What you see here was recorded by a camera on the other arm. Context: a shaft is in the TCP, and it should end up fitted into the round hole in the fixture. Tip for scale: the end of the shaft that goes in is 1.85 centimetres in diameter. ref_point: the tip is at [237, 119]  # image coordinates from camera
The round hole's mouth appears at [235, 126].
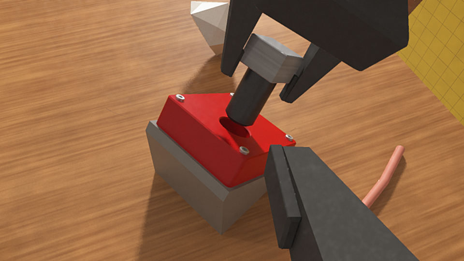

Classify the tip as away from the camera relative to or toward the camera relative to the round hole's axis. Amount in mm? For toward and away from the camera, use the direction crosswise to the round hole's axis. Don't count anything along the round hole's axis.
Away, 0.4 mm
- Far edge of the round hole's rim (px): [238, 121]
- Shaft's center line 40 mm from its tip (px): [271, 59]
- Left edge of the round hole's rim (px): [220, 118]
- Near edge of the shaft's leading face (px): [235, 123]
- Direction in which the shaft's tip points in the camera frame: [-0.45, 0.81, 0.38]
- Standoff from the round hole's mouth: 4.7 mm
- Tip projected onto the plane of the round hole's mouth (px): [234, 126]
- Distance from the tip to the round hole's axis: 0.9 mm
